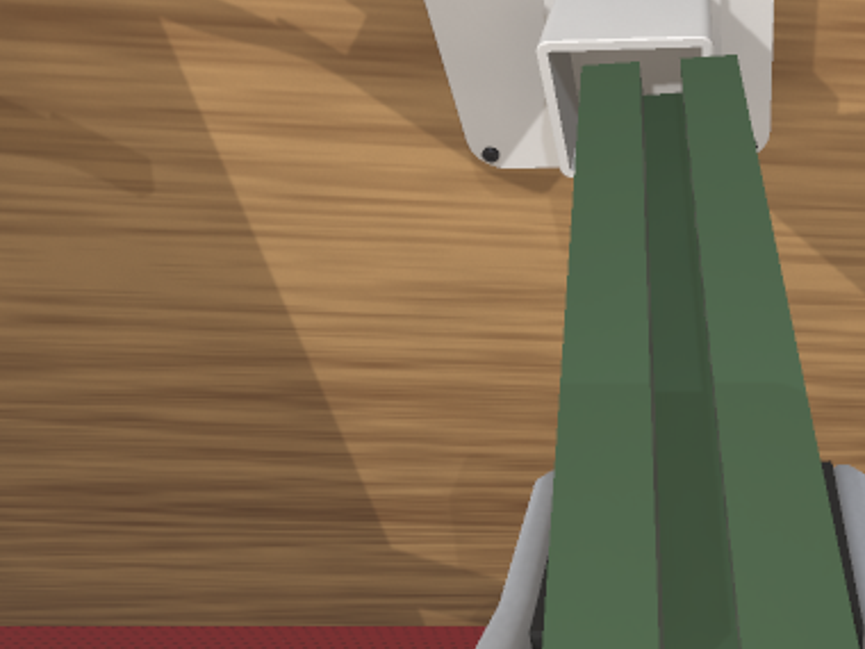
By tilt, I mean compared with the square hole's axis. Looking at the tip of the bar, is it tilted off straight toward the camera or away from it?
Toward
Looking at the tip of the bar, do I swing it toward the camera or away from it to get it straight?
Away
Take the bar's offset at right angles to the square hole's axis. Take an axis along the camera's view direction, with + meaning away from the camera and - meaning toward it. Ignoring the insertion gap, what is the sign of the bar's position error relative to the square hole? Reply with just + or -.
-
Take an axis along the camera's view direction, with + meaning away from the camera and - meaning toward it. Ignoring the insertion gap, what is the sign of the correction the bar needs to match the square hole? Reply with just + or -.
+
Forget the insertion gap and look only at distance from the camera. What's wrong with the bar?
Too close to the camera.
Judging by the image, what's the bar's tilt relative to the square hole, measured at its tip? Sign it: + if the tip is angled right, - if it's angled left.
-5°
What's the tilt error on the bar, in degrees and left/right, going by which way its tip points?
5° left
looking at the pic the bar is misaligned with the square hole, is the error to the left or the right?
to the right
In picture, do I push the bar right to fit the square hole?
No
